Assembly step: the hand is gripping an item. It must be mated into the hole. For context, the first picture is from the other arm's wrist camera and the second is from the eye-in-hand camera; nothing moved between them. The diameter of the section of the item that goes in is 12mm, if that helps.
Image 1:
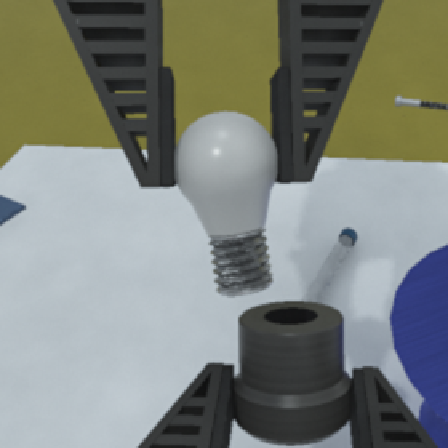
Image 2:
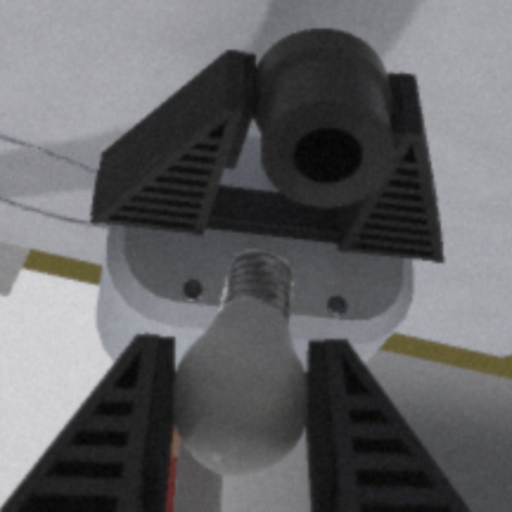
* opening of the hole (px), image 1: (290, 315)
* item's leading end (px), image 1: (245, 287)
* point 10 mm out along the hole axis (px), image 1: (290, 272)
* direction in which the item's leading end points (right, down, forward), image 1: [0.15, 0.99, 0.03]
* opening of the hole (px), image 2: (327, 156)
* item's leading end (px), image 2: (261, 272)
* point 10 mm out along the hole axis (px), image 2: (332, 193)
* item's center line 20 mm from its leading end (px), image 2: (245, 367)
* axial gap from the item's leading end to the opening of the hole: 11.7 mm
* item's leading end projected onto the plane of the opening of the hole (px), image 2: (261, 225)
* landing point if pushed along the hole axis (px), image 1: (246, 345)

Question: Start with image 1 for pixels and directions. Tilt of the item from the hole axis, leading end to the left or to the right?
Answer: right

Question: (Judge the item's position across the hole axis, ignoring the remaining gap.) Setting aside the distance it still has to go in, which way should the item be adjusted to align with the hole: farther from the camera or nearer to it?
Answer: Farther

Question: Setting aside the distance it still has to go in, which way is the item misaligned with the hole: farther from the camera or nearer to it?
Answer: Nearer
